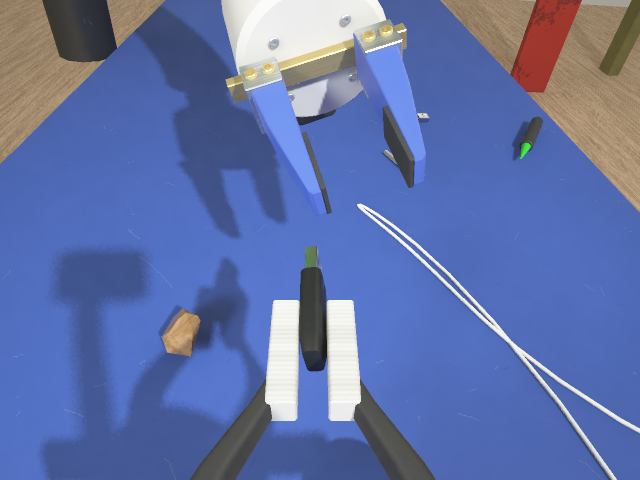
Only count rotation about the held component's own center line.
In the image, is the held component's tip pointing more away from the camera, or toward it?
away
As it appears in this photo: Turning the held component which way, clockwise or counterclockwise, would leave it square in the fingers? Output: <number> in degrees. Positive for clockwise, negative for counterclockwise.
10
